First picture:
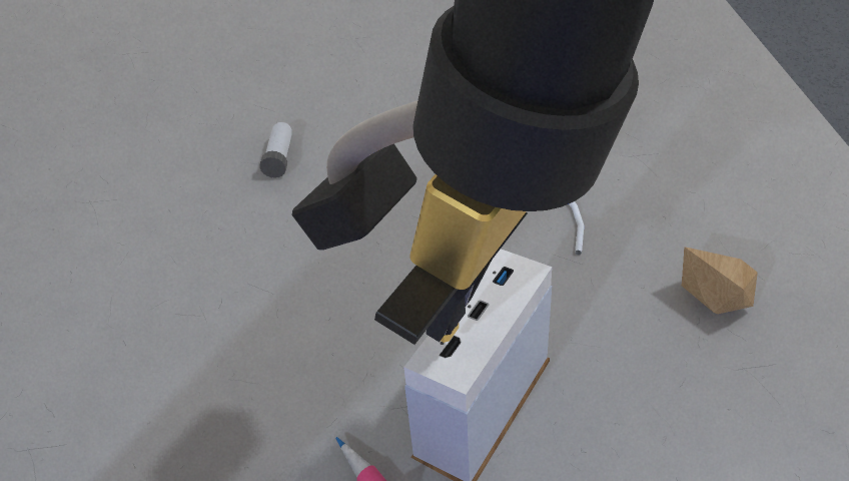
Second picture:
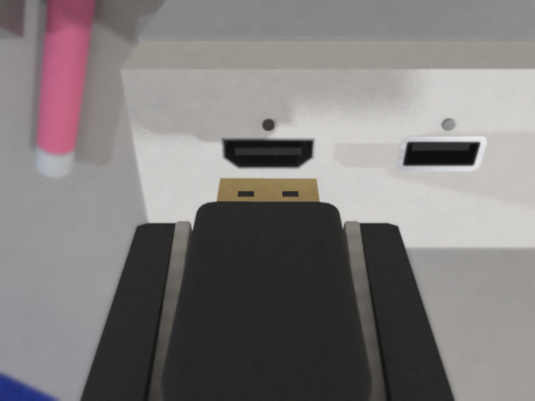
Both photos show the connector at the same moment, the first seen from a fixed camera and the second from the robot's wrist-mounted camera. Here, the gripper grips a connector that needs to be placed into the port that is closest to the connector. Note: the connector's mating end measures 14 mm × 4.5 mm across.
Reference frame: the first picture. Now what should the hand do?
It's lined up and straight, so slide it straight in.
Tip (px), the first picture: x=450, y=333
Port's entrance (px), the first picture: x=451, y=347
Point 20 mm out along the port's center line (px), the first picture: x=449, y=320
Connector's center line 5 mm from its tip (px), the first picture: x=449, y=326
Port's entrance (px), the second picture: x=268, y=153
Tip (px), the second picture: x=268, y=190
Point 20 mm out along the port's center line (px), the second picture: x=268, y=228
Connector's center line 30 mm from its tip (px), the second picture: x=266, y=363
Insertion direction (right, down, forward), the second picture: [0.00, -0.58, 0.82]
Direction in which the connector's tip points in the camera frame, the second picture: [0.01, -0.58, 0.81]
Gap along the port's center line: 11.0 mm
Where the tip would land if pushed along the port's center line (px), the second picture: x=268, y=153
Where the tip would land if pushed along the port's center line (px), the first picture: x=451, y=347

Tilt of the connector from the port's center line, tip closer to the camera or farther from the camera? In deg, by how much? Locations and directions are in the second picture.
0°
